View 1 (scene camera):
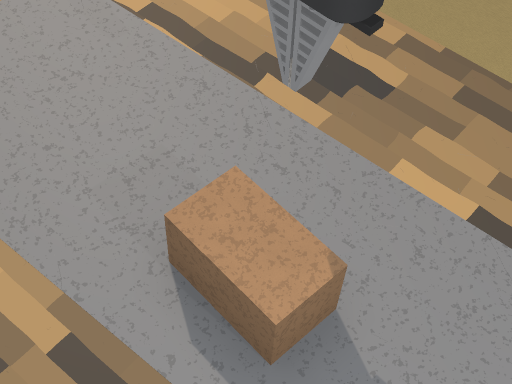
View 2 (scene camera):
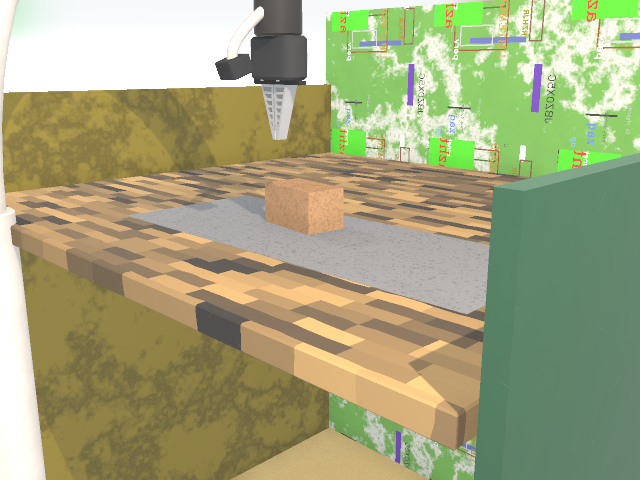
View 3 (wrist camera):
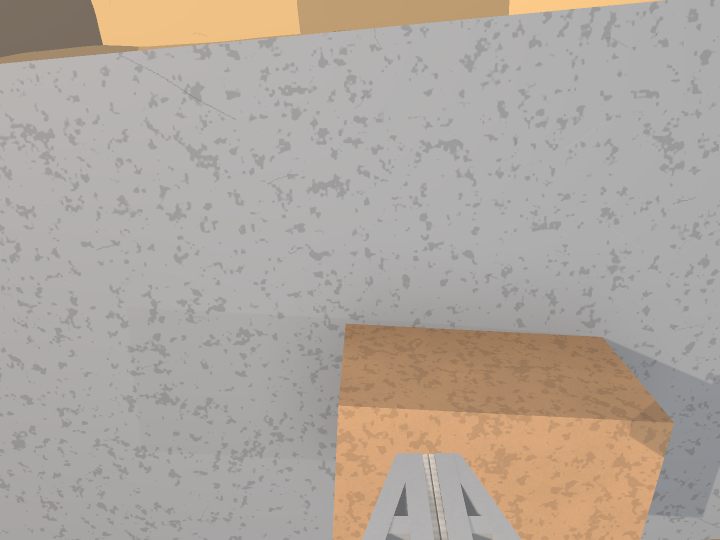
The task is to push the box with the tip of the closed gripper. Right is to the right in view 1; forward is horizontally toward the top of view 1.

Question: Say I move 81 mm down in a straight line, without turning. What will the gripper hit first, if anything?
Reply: Nothing
